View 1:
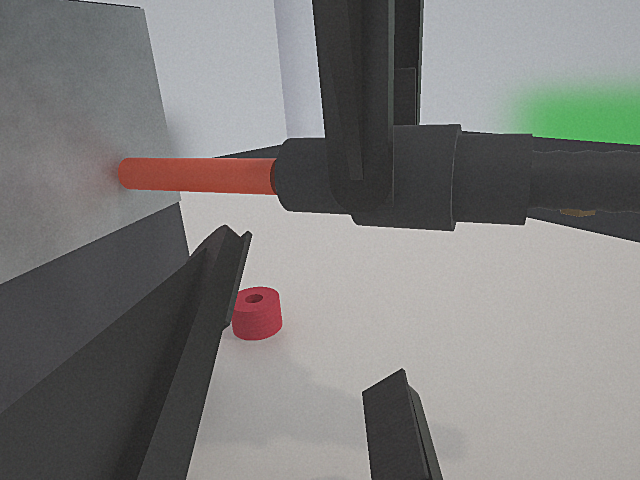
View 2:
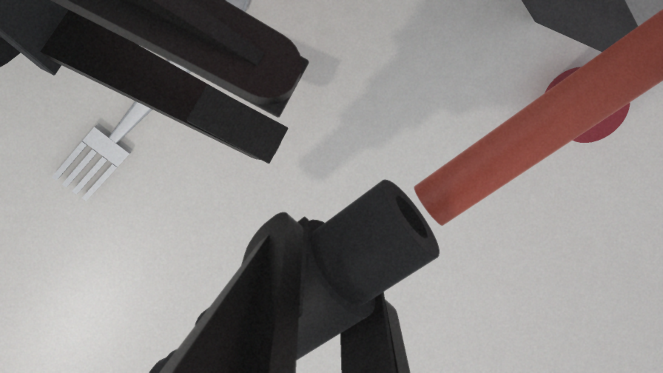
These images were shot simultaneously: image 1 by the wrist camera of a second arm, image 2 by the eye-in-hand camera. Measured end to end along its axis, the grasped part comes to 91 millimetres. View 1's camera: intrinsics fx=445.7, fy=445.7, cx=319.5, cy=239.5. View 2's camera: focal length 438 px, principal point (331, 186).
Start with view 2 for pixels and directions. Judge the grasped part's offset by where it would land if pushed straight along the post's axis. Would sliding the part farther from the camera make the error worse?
No

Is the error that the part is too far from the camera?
No

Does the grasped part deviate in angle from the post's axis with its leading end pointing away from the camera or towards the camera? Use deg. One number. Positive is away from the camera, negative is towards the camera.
0
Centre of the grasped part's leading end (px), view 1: (290, 175)
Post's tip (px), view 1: (278, 176)
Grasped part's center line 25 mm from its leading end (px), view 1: (373, 176)
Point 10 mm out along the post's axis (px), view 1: (309, 177)
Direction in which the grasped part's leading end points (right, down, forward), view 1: [-0.93, -0.07, 0.37]
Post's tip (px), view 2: (428, 205)
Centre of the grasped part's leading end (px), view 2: (411, 216)
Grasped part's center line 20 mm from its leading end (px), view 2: (345, 262)
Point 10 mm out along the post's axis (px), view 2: (393, 229)
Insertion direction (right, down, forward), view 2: [0.75, -0.58, -0.33]
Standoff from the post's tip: 5 mm
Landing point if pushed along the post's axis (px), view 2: (427, 205)
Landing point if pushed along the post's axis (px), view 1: (277, 174)

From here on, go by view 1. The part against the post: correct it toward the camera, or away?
away

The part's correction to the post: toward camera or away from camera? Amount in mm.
Away from camera, 1 mm.
